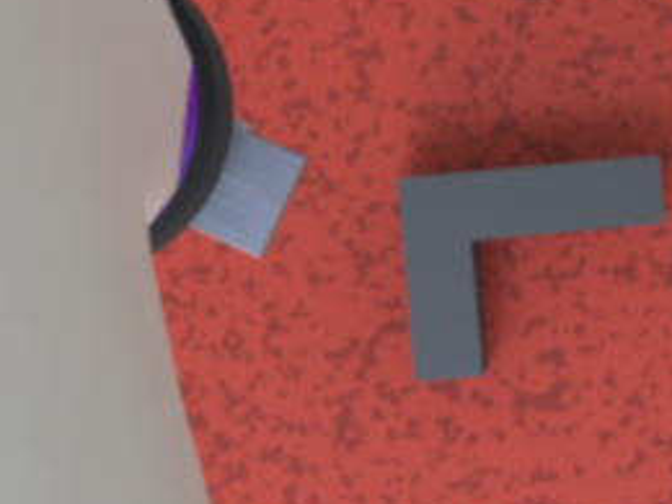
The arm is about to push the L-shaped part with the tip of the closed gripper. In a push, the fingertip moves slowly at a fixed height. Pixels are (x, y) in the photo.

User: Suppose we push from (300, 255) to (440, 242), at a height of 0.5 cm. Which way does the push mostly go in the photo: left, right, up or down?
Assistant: right

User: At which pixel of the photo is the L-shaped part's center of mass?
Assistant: (503, 237)

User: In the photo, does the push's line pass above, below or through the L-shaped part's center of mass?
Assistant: Through it

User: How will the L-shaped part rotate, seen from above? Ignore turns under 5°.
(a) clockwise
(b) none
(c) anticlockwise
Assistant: b
